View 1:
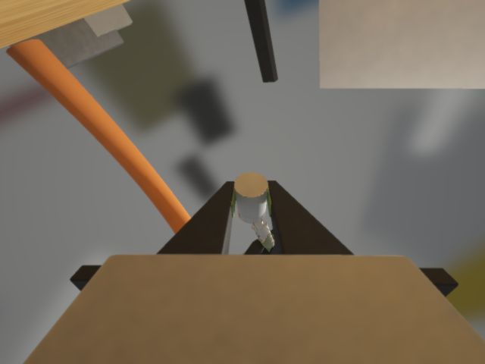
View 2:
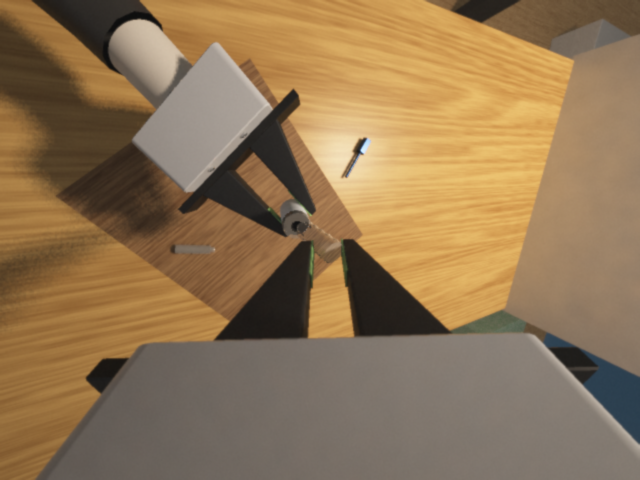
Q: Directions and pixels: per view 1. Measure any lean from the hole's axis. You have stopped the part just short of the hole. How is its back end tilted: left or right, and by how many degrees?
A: Right, 14°

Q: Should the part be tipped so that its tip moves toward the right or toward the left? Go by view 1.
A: Its tip should move toward the right.

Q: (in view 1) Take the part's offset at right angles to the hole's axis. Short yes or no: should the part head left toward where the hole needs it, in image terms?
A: Yes

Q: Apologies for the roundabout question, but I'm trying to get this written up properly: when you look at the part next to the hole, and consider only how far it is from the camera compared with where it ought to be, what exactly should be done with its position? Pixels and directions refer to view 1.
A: Move it farther from the camera

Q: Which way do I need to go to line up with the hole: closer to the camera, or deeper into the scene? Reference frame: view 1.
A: Deeper into the scene.

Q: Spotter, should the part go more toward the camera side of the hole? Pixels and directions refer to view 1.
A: No
